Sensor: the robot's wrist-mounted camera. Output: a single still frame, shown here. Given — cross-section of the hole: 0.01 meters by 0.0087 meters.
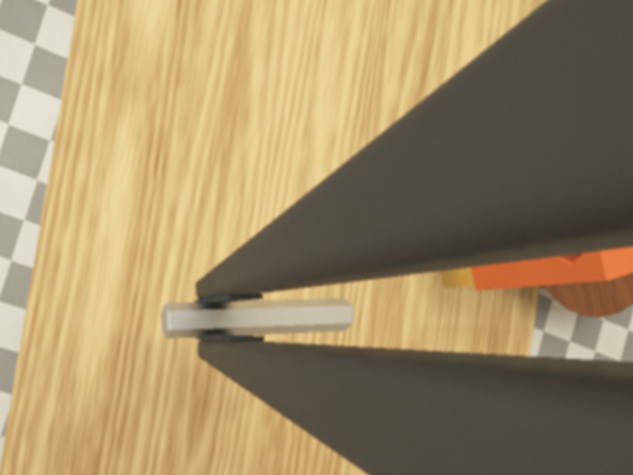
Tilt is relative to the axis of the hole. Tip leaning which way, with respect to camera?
Away from the camera.
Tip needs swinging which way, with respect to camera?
Toward the camera.
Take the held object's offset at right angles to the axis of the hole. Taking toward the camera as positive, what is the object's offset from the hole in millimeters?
-2.8 mm
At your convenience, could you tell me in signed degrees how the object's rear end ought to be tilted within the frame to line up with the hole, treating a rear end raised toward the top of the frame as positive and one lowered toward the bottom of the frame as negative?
-14°
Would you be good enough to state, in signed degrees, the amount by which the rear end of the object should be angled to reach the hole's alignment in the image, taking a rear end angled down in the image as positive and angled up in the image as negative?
+14°
